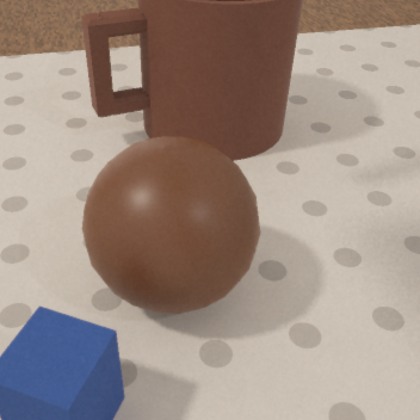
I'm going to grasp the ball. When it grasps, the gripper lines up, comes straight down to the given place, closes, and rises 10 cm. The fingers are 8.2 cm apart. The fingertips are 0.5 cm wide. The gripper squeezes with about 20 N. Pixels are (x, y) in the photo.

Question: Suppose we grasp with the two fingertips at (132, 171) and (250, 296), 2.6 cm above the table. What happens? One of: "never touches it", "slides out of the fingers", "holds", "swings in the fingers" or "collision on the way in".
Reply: holds
